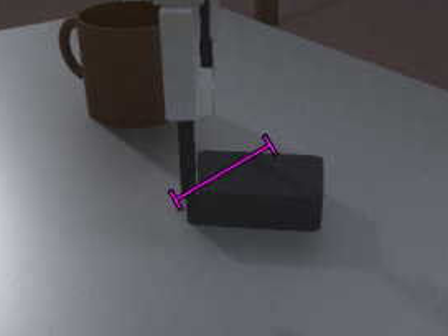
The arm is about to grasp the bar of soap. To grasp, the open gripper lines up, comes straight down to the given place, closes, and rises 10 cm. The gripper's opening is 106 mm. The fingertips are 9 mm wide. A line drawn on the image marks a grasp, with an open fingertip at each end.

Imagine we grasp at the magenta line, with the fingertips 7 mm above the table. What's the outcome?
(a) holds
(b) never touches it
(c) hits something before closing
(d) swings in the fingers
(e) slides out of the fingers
e
